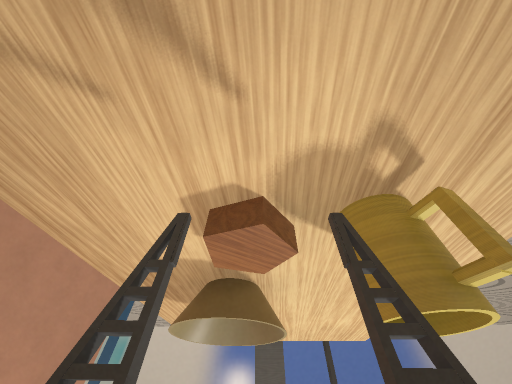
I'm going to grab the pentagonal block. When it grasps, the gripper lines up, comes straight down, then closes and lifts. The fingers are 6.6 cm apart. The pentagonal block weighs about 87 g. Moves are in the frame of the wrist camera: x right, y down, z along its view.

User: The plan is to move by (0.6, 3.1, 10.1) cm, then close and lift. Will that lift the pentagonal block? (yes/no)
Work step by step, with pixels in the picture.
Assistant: Open fingertips: (231, 234) and (297, 234)
Their height above the table: 0.8 cm
Way in: a finger hits the pentagonal block at (227, 254).
Answer: no

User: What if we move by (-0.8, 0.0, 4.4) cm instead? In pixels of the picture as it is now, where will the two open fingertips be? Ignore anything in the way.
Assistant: (199, 208) and (293, 207)

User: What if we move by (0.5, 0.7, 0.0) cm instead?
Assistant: (200, 229) and (338, 230)
